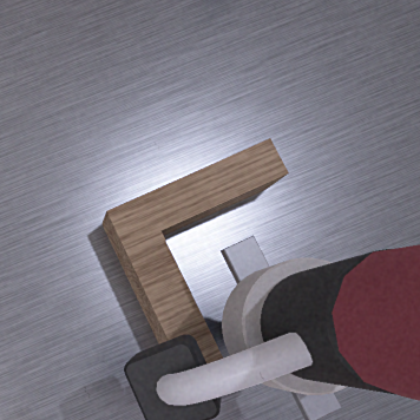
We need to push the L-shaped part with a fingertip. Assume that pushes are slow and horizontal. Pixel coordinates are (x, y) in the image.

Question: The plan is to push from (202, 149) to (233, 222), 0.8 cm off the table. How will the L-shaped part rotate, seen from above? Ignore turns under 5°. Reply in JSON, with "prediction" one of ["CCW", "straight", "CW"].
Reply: {"prediction": "CW"}
